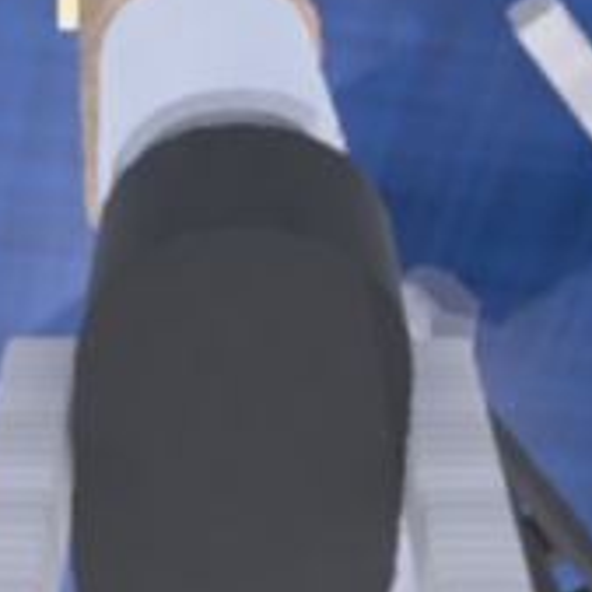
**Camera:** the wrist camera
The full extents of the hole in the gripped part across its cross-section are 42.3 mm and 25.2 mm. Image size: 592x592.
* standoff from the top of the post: 11.2 mm
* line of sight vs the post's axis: 41°
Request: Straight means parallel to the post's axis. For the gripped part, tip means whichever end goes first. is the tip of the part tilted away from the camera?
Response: yes
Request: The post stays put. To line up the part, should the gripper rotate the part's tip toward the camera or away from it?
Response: Rotate the tip 9° toward the camera.
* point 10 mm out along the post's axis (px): (237, 327)
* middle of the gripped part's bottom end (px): (238, 335)
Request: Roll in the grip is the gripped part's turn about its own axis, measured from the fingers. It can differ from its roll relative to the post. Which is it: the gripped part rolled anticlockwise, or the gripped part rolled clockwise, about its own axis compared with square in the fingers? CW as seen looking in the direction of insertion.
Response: clockwise
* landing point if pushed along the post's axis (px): (224, 257)
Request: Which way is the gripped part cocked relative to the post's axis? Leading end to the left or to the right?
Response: right
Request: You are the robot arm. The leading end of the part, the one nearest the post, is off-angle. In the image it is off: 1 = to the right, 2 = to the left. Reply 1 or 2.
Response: 1
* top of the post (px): (224, 258)
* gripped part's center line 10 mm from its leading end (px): (238, 403)
